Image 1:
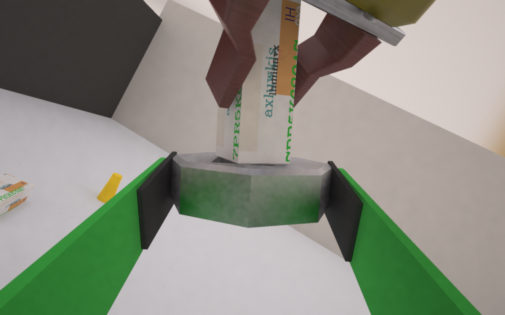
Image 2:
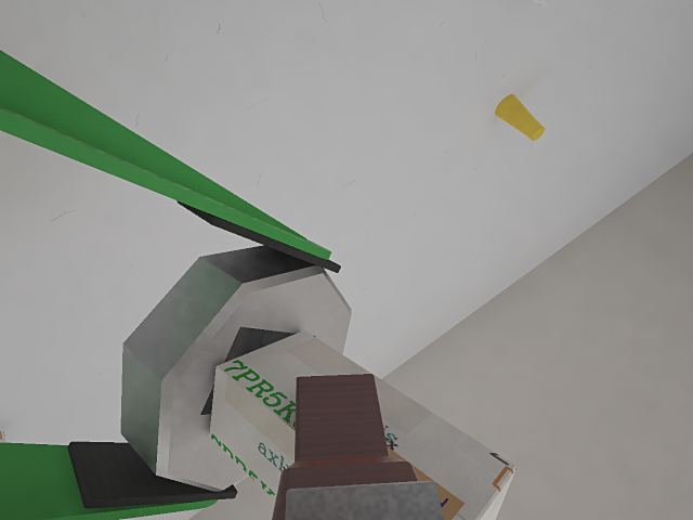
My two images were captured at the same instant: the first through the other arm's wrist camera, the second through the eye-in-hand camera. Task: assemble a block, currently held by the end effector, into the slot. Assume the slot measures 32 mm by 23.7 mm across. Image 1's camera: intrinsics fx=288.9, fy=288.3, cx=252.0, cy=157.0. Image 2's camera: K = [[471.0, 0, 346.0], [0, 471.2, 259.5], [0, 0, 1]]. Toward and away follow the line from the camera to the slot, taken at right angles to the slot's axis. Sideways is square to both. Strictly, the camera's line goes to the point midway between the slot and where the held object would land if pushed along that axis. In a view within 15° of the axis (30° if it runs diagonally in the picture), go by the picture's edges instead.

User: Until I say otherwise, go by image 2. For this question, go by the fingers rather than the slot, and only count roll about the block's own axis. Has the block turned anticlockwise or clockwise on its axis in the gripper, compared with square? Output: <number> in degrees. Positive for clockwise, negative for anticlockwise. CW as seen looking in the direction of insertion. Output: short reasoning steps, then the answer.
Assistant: Across its tip, its midline runs from [213, 400] to [296, 361]
Square in the fingers, that would run from [213, 411] to [297, 351]
So it's rolled about 15° clockwise
=> 15

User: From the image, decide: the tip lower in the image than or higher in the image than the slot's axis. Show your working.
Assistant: Tip at [258, 379], slot at [263, 371]
Gap along the axis ≈ 0.2 mm
Pushed straight in, it lands at [258, 379]
Its miss has a component of 9.6 px toward the bottom of the picture
Scale that way ≈ 3.9 px/mm
Offset = 9.6 / 3.9 = 2.5 mm
=> Lower

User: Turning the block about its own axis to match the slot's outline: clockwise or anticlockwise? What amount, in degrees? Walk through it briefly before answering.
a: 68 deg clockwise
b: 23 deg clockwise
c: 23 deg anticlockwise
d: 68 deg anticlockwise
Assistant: Across its tip, its midline runs from [213, 400] to [296, 361]
Matched to the slot, that would run from [219, 379] to [291, 379]
So it's rolled about 23° anticlockwise
=> b
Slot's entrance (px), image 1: [244, 159]
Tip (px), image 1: [249, 160]
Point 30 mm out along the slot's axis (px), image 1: [248, 88]
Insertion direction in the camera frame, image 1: [-0.06, 0.99, 0.09]
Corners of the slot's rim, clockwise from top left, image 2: [240, 326], [315, 335], [283, 407], [200, 415]
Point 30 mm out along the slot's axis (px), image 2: [347, 435]
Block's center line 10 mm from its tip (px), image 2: [283, 399]
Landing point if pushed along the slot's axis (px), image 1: [249, 160]

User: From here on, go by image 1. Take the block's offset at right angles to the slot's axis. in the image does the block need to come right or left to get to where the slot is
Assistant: left

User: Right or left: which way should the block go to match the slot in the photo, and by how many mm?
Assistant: Left, 2.3 mm
